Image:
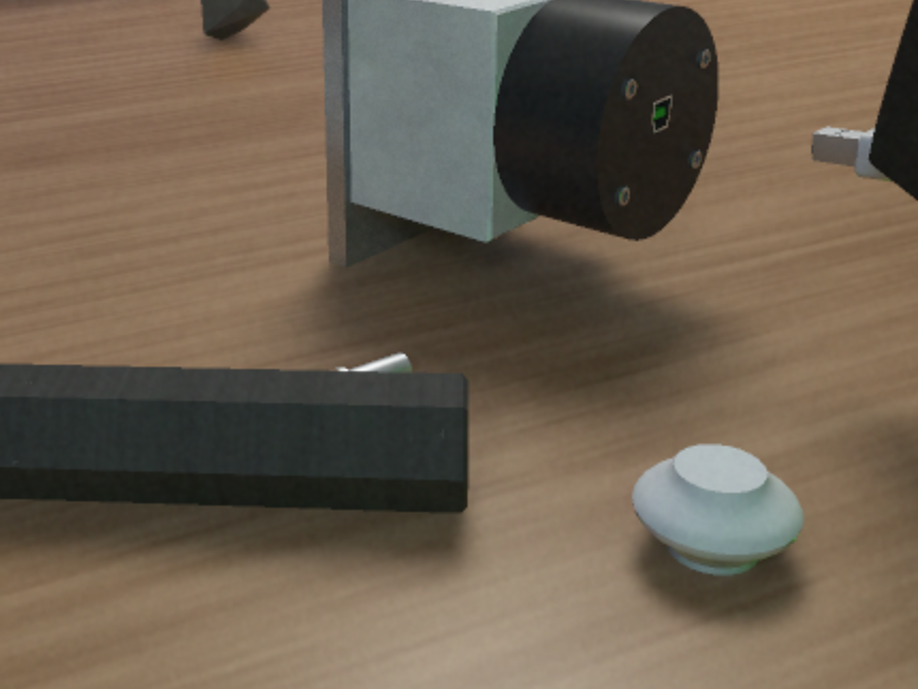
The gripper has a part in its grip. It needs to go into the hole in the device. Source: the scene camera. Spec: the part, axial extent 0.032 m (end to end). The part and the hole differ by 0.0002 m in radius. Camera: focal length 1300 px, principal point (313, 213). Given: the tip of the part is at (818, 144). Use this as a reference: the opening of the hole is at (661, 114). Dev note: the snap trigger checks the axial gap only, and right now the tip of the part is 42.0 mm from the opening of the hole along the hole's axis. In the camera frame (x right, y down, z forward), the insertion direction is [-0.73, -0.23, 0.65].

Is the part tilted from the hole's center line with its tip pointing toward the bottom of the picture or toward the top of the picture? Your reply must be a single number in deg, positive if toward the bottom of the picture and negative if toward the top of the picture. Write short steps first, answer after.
Tip at (818, 144)
10 mm back along its center line: (858, 149)
If it were straight, that would be at (858, 151)
The difference has a component of 2.0 px toward the top of the picture
At about 4.13 px/mm, that's 2.0 / 4.13 = 0.5 mm
Its tail end leans asin(0.5 / 10) = 3° that way, so its tip points toward the bottom of the picture
=> 3
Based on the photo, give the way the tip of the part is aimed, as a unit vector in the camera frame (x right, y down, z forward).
[-0.73, -0.18, 0.66]
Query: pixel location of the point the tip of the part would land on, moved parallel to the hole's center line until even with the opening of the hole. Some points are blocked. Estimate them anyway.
(666, 113)
